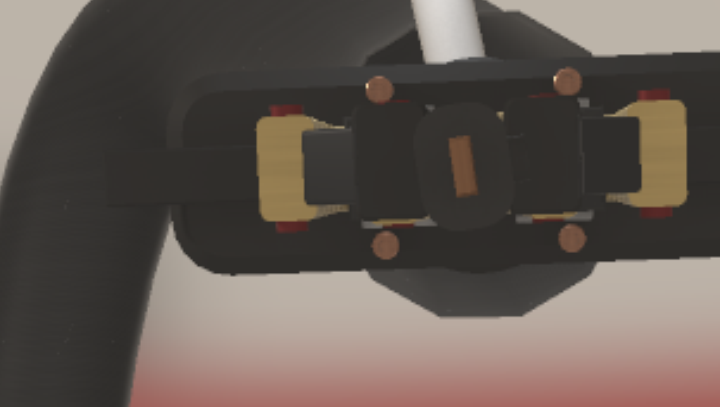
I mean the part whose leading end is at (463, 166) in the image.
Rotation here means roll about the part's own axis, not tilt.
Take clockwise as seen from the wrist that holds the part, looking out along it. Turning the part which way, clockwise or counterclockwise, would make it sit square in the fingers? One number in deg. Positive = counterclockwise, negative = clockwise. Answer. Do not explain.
6

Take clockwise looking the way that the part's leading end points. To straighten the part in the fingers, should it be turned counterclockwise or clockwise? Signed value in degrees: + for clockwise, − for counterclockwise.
-6
